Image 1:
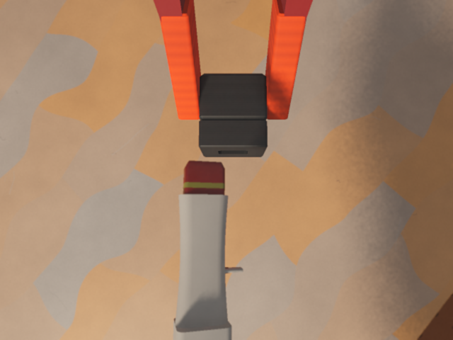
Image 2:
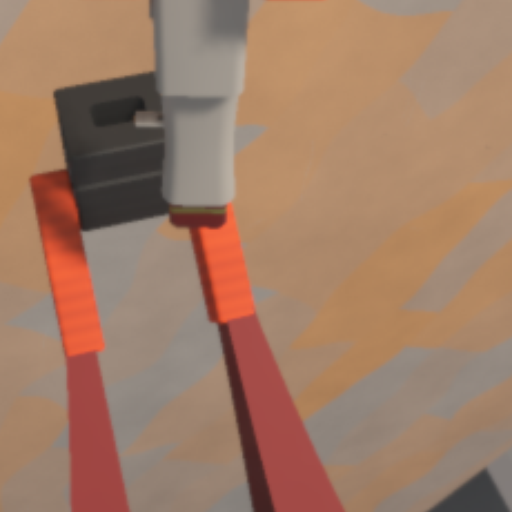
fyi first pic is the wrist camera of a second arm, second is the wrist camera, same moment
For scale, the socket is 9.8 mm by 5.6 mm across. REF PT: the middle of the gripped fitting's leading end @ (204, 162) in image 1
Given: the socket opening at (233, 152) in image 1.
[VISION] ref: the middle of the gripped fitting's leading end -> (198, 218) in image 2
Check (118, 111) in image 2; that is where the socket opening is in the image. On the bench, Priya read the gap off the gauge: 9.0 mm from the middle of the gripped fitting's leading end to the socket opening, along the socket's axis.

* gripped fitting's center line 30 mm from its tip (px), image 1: (202, 307)
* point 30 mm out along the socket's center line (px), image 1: (233, 246)
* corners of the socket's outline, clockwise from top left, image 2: (88, 105), (142, 95), (148, 118), (94, 128)
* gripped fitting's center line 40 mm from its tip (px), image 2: (200, 26)
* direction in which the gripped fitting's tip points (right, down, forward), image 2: [-0.01, 0.60, 0.80]
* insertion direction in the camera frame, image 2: [-0.01, 0.60, 0.80]
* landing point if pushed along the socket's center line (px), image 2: (197, 250)
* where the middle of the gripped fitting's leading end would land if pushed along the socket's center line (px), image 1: (204, 122)
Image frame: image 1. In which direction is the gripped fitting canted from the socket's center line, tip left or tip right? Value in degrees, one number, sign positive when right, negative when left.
0.1
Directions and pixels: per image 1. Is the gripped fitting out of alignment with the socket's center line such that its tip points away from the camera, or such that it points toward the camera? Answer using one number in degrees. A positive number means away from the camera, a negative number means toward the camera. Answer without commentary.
0.0
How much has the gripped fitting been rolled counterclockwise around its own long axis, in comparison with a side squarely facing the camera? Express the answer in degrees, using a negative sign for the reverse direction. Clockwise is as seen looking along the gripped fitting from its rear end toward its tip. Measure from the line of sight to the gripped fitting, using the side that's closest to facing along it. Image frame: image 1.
-10.1
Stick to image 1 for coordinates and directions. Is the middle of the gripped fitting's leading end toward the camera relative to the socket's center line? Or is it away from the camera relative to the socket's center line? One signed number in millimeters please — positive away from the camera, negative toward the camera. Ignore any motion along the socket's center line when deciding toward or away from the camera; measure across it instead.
-31.3
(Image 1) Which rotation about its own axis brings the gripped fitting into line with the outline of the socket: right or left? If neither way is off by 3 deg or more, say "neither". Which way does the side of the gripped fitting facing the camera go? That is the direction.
left
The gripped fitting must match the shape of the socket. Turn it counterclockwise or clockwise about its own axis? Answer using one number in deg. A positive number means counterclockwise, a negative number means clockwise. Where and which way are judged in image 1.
15.6
